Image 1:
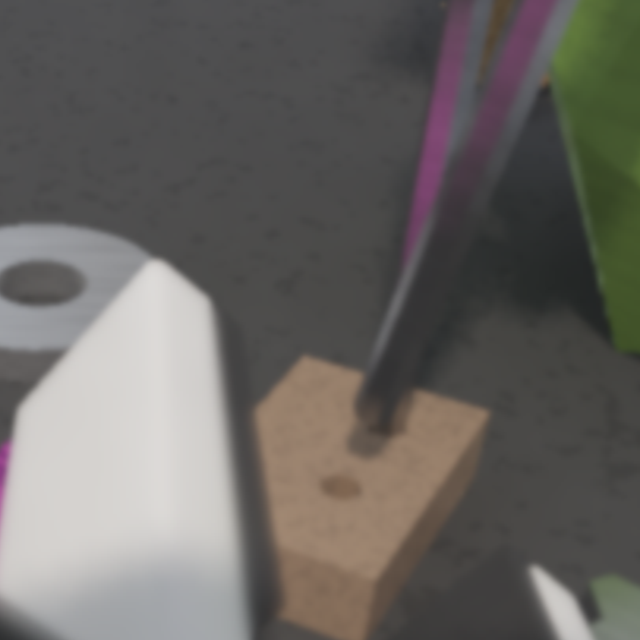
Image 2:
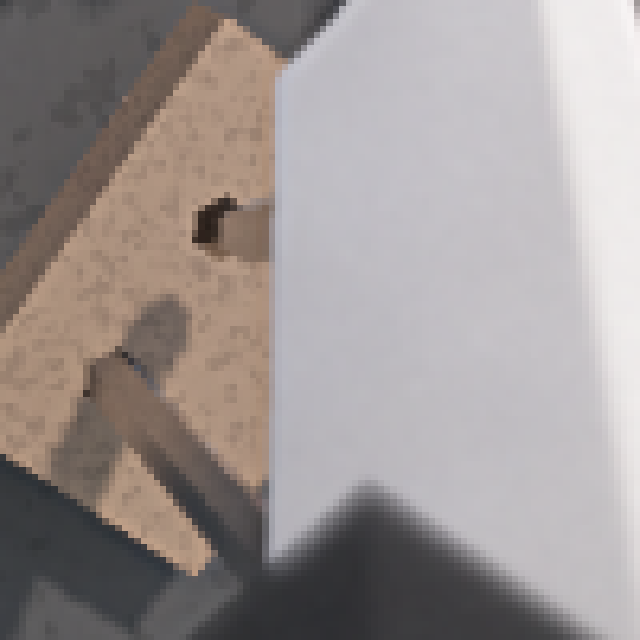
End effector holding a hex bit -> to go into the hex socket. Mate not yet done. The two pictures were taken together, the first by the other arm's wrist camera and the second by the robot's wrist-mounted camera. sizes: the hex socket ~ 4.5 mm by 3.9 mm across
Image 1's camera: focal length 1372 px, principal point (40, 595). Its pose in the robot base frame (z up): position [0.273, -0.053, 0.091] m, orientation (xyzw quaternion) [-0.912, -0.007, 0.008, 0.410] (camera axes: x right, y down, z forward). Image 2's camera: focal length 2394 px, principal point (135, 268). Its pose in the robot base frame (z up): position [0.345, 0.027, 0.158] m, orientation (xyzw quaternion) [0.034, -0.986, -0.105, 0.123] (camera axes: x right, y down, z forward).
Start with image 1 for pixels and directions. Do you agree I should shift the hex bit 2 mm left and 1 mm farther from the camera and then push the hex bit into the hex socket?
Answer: Not yet. Swing the hex bit's rear end 9° left and 12° farther from the camera, pivoting on its tip. Then make that move, and push it straight in.
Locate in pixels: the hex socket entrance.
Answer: (340, 487)
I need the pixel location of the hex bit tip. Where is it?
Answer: (371, 413)
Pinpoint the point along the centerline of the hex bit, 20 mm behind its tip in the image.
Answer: (441, 246)
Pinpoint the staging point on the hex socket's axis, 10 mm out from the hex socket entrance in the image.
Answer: (355, 401)
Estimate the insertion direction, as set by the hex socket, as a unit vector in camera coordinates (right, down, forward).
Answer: [0.01, 0.75, 0.66]
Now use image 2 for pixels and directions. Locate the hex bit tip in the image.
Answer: (248, 233)
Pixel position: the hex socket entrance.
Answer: (222, 229)
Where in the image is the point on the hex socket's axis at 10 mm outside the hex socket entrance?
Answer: (266, 261)
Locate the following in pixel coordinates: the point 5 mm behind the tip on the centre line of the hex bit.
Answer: (264, 230)
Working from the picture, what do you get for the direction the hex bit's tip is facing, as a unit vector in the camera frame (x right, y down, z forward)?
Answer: [-0.15, 0.02, 0.99]
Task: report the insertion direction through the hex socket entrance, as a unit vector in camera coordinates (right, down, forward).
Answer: [-0.23, -0.22, 0.95]
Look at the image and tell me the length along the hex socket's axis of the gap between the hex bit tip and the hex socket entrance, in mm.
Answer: 10
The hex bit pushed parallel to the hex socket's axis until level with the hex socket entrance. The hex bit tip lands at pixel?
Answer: (206, 202)
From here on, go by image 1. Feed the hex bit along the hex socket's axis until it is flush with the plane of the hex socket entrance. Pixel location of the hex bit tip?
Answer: (356, 497)
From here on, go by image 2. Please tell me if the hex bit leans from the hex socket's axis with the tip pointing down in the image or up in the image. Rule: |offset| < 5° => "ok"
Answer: Down
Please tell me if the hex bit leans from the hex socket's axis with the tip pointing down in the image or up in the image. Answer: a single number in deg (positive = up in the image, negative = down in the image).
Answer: -14
